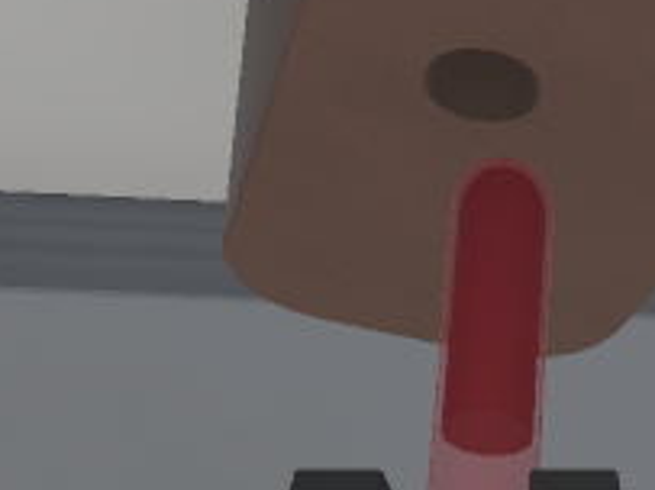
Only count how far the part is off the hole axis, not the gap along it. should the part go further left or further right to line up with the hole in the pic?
further left
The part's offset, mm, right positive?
2.3 mm
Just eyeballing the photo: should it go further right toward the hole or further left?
It should go further left.
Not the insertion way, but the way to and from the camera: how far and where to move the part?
4.3 mm closer to the camera
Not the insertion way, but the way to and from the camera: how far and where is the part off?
4.3 mm too far from the camera
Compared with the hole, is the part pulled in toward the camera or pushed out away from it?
Pushed out
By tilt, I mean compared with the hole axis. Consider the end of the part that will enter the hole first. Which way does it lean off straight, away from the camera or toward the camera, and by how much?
Away from the camera, 5°
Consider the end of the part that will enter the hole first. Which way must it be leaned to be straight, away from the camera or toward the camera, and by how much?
Toward the camera, 5°
